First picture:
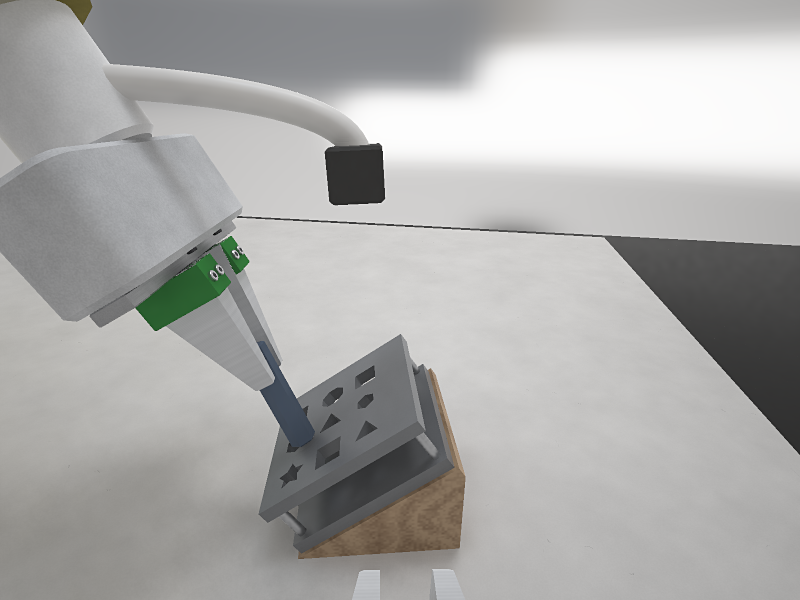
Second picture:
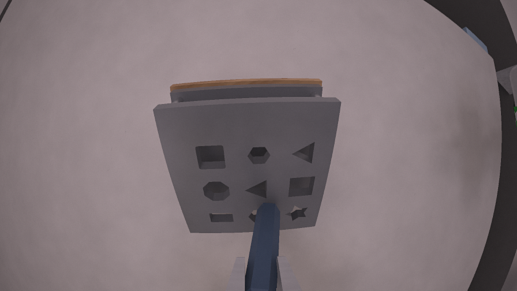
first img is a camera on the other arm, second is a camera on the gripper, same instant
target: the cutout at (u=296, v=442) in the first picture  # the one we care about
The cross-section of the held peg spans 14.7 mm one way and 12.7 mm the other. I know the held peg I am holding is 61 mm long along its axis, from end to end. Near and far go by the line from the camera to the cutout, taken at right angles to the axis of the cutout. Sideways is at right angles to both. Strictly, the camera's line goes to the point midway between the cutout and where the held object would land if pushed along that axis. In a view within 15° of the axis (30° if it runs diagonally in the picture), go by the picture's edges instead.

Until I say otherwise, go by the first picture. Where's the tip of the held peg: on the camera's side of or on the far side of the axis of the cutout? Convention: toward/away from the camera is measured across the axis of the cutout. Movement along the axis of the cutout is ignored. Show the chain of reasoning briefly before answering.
The first picture: tip at [304, 440], cutout at [296, 442]
The second picture: tip at [268, 209], cutout at [259, 216]
Let g be the gap along the axis, d the offset away from the first picture's camera, and s the offset to the right in the first picture
s ≈ 4.0 mm
In the first picture it looks -2.2 mm out along the axis: 0.9 g + 0.44 d = -2.2
In the second picture it looks 6.0 mm across the axis (right is positive): -0.89 d - 0.46 s = 6.0
Solving: g = 1.9 mm, d = -8.8 mm
=> Camera's side
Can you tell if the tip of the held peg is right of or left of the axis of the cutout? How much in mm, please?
Right, 4.0 mm
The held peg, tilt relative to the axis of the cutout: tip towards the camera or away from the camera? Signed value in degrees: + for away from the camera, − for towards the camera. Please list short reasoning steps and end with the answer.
Tip at [304, 440]
30 mm back along its center line: [279, 395]
If it were straight, that would be at [270, 404]
The difference has a component of 1.4 px away from the camera
At about 0.66 px/mm, that's 1.4 / 0.66 = 2.1 mm
Its rear end leans asin(2.1 / 30) = 4° that way, so its tip points towards the camera
=> -4
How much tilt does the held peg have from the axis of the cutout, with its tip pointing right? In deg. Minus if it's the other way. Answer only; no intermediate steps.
-12
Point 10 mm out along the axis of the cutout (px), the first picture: [285, 431]
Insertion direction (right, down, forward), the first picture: [0.54, 0.76, 0.36]
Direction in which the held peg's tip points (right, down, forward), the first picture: [0.42, 0.88, 0.22]
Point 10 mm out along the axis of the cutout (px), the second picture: [260, 228]
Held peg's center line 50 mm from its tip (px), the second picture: [261, 276]
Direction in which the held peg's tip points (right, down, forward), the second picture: [0.10, -0.37, 0.92]
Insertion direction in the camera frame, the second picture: [-0.07, -0.51, 0.86]
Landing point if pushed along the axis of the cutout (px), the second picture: [268, 207]
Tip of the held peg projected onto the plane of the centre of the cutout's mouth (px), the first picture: [306, 442]
